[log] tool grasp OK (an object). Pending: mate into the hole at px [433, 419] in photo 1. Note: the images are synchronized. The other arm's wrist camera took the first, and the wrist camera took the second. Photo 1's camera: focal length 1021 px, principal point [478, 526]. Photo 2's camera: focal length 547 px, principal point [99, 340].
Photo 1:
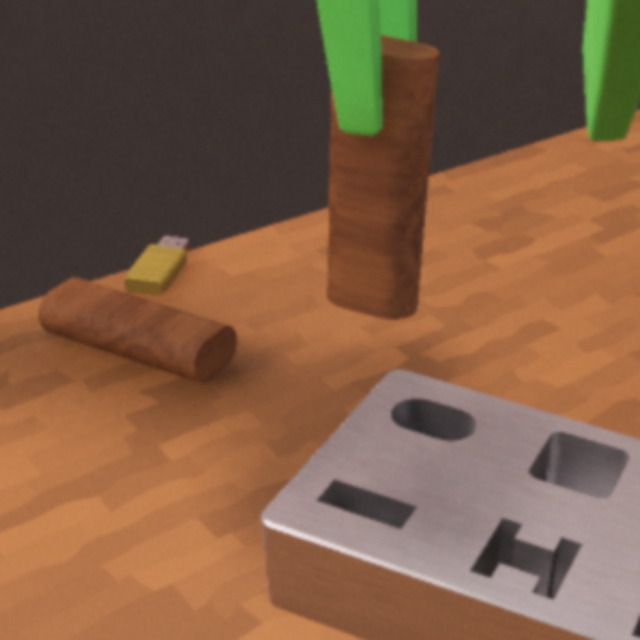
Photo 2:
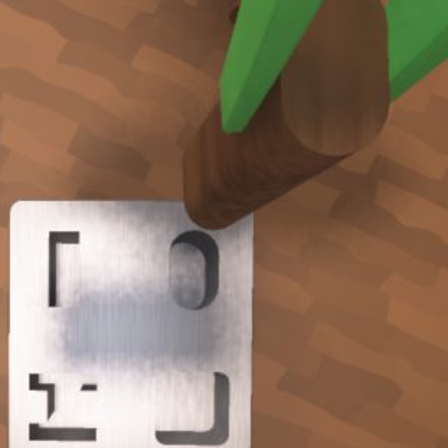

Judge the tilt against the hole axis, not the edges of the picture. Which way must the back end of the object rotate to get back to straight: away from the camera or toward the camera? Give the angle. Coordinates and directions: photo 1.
Toward the camera, 3°
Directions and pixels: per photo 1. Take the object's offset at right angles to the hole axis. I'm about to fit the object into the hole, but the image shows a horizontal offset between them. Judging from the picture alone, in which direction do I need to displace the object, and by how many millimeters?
Right, 20.2 mm.
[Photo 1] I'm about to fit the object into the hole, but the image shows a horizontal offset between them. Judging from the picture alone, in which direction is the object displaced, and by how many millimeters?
Left, 20.2 mm.
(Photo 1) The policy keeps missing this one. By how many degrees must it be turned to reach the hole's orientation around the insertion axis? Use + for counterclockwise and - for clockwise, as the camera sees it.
-3°
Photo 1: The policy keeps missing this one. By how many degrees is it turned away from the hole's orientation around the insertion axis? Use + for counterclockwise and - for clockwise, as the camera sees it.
3°
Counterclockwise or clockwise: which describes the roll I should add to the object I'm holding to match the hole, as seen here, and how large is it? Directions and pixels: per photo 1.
Clockwise, 3°.
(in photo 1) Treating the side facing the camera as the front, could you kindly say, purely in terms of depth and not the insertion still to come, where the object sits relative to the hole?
Behind it
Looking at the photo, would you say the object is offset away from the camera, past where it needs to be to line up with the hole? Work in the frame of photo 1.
Yes
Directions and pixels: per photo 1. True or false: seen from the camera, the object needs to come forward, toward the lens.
True
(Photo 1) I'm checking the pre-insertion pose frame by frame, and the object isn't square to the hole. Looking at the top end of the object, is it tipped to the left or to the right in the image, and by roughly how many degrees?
To the right, about 3°
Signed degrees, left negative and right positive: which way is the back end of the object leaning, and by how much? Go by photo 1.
+3°
